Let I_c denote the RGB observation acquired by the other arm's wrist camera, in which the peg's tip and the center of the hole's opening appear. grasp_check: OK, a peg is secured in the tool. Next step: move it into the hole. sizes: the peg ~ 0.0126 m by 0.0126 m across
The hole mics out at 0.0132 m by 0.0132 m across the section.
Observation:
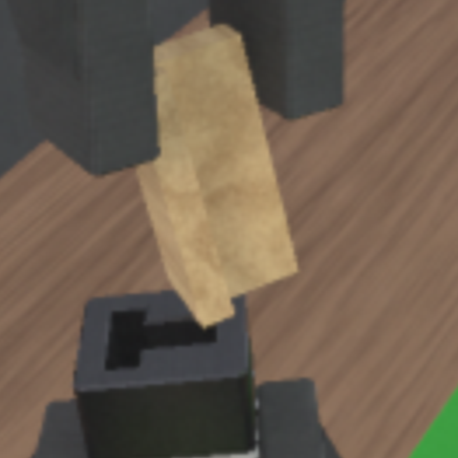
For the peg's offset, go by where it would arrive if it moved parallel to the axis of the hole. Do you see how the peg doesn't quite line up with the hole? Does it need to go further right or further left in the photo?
It needs to go further left.

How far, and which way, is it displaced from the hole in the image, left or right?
9.4 mm right

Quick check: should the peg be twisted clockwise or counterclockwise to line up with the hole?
clockwise

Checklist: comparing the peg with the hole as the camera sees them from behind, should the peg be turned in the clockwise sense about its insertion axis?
Yes

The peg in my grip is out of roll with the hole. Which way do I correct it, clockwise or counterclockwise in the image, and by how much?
Clockwise, by 18.9°.

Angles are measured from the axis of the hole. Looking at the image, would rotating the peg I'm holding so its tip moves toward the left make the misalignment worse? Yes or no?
No

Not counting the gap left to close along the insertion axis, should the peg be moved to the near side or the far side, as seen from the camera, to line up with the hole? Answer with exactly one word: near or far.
far
